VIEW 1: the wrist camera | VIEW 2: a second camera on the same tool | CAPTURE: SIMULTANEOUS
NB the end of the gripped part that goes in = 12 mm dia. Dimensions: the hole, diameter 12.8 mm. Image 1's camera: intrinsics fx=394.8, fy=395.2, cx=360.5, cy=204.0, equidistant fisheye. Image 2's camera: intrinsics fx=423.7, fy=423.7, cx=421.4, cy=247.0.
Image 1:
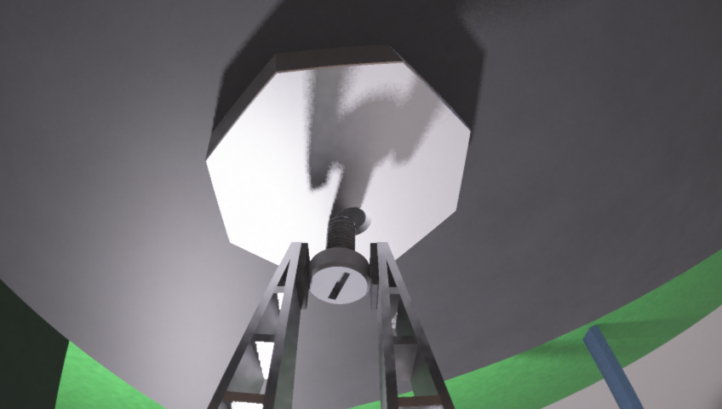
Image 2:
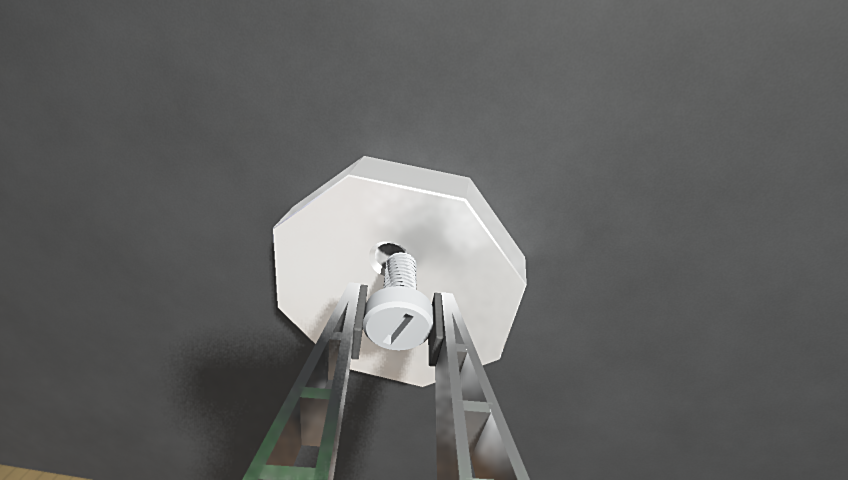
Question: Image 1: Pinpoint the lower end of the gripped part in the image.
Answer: (341, 226)

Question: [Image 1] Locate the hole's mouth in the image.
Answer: (352, 222)

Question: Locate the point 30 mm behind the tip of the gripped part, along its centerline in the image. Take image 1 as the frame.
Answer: (338, 279)

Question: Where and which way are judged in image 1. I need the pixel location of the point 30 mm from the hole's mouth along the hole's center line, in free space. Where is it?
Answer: (367, 276)

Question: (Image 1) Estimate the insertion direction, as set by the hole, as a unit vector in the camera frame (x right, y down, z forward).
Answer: [-0.20, -0.64, 0.74]

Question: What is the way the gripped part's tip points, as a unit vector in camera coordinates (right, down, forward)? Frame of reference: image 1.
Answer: [-0.01, -0.61, 0.80]

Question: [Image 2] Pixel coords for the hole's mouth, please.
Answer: (389, 259)

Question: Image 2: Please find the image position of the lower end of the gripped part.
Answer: (401, 263)

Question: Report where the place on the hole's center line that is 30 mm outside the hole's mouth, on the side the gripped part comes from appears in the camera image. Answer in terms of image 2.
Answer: (368, 310)

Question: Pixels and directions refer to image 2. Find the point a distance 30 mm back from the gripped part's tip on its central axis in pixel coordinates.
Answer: (398, 322)

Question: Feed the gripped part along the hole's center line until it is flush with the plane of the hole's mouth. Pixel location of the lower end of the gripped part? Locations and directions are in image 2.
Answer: (401, 262)

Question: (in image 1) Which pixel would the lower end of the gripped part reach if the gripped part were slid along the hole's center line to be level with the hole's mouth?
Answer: (340, 224)

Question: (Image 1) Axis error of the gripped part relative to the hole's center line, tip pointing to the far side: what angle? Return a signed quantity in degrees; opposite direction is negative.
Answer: 5

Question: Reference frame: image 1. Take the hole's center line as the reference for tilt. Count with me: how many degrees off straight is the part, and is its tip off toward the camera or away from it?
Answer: 5 degrees, away from the camera.

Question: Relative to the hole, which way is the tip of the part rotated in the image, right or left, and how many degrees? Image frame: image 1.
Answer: Right, 10 degrees

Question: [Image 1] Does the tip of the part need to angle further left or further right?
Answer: Further left
